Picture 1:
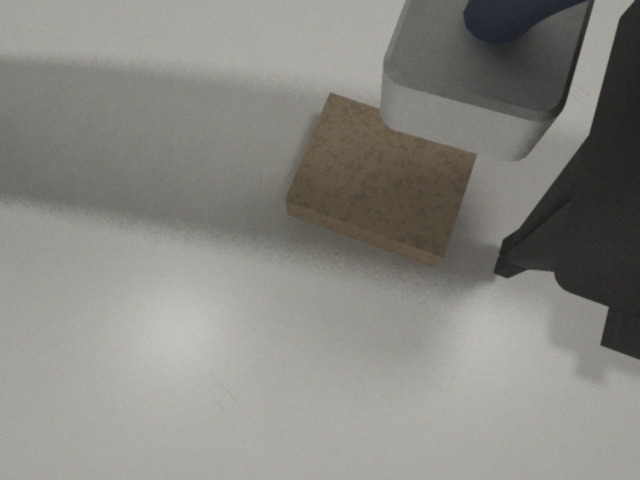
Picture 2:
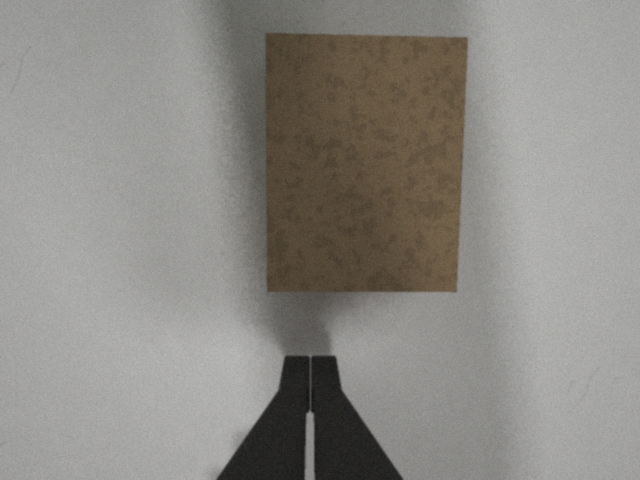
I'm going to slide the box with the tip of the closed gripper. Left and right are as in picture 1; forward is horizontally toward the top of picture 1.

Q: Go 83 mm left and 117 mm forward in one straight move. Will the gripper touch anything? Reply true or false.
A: true
